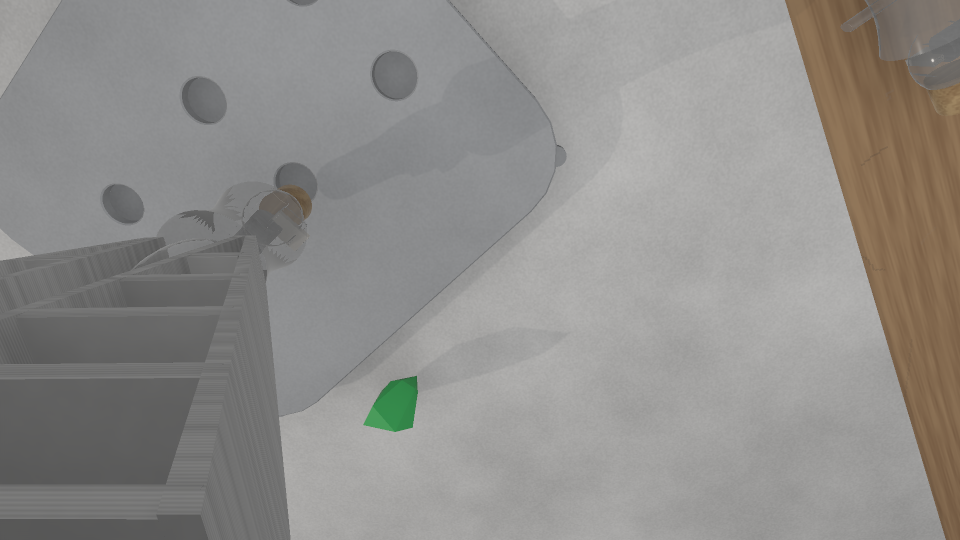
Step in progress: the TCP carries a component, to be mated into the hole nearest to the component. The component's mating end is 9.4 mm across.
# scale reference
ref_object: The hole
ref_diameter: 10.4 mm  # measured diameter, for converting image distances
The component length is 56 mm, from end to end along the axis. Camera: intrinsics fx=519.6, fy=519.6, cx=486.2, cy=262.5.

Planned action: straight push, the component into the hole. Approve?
No. Shift the component 0.7 mm to the left and 3.5 mm toward the top of the picture. Then slide it straight in.
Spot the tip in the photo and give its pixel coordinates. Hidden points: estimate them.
[293, 203]
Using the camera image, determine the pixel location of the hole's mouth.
[295, 184]
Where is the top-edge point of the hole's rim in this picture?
[292, 163]
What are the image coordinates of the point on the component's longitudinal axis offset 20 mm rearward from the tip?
[257, 229]
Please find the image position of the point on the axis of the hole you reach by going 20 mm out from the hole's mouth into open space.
[261, 207]
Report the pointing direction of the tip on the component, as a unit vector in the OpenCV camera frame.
[0.03, -0.38, 0.92]
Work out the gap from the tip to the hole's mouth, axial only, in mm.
4.8 mm
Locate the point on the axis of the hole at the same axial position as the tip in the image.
[288, 189]
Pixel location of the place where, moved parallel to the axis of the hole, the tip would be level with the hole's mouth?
[300, 197]
